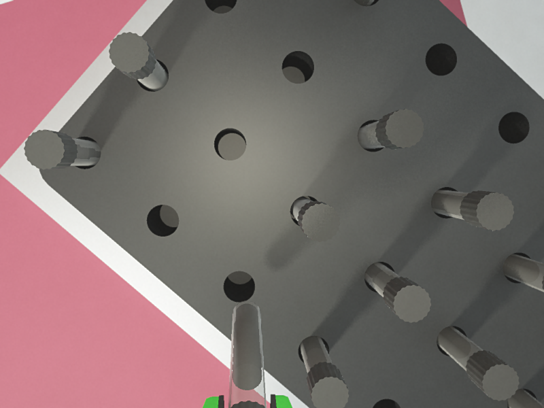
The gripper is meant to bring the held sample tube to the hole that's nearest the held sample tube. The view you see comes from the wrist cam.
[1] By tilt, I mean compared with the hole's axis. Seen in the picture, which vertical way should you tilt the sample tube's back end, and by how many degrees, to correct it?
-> Up, 10.1°
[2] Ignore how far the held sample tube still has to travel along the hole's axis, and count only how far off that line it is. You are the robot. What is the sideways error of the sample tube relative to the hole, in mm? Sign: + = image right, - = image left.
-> +2.6 mm
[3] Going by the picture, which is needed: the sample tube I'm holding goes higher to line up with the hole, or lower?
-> higher
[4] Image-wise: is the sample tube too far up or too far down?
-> Too far down
